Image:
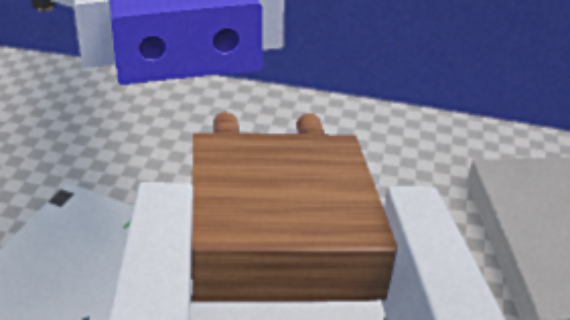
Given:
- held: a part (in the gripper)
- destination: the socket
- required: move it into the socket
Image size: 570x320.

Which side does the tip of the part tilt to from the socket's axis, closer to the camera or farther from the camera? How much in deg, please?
6 degrees farther
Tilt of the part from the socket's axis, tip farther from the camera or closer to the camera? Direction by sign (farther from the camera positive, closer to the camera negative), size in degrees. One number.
6
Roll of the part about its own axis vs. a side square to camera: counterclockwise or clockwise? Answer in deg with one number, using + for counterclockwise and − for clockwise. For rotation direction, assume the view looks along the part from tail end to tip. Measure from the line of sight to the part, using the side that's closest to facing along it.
-12
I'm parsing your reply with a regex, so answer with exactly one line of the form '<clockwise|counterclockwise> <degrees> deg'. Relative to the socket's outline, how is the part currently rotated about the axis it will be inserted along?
clockwise 4 deg
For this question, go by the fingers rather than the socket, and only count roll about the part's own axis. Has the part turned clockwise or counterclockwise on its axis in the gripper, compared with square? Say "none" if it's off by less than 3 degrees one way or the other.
none
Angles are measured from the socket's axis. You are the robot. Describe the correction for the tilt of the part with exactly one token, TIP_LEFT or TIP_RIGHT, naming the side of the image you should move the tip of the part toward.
TIP_LEFT
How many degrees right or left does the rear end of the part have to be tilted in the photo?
7° right.
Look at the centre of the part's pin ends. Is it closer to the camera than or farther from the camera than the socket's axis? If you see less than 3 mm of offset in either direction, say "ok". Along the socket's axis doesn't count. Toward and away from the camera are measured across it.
farther
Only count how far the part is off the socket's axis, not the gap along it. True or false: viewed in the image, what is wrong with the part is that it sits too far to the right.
True
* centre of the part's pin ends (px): (267, 122)
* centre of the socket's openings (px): (189, 44)
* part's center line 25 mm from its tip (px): (278, 187)
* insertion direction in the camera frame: [-0.17, -0.54, 0.82]
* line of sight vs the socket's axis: 27 degrees
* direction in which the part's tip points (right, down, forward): [-0.02, -0.50, 0.87]
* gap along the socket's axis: 27 mm
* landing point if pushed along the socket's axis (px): (241, 63)
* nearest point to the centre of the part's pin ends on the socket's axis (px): (208, 102)
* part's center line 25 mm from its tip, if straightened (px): (298, 194)
